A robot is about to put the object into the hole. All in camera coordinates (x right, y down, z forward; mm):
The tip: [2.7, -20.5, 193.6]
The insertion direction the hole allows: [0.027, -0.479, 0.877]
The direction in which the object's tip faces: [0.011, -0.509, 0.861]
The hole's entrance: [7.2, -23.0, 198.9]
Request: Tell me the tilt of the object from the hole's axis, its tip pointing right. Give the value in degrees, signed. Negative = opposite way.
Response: -1

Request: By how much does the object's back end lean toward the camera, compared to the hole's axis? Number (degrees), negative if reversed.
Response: -2

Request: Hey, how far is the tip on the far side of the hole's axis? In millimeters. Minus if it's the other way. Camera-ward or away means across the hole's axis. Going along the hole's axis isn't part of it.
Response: -0.3

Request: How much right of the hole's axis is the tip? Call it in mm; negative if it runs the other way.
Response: -4.3
